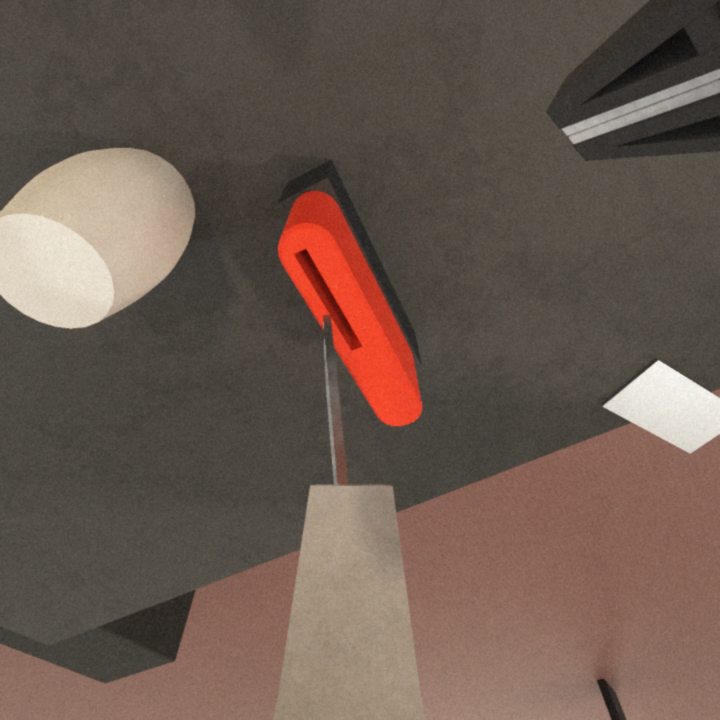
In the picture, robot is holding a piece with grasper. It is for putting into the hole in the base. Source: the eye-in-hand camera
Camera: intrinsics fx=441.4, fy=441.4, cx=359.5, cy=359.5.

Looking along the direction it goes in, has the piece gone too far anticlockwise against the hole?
No
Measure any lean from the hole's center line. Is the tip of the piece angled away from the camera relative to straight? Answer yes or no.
no
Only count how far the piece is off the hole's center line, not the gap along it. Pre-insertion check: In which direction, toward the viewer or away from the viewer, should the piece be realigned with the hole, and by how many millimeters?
Toward the viewer, 15.4 mm
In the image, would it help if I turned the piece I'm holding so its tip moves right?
Yes
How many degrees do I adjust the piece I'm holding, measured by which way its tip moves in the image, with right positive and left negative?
8°
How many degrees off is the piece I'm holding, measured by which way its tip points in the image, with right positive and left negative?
-8°
